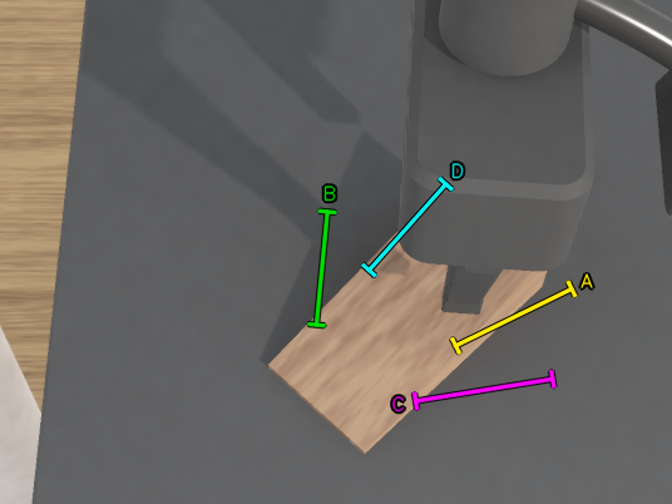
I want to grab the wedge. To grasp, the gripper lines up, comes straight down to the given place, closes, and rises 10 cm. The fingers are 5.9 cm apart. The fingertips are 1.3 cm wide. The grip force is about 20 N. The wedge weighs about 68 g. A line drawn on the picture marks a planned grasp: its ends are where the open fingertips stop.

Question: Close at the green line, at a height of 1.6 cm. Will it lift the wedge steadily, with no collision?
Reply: No.
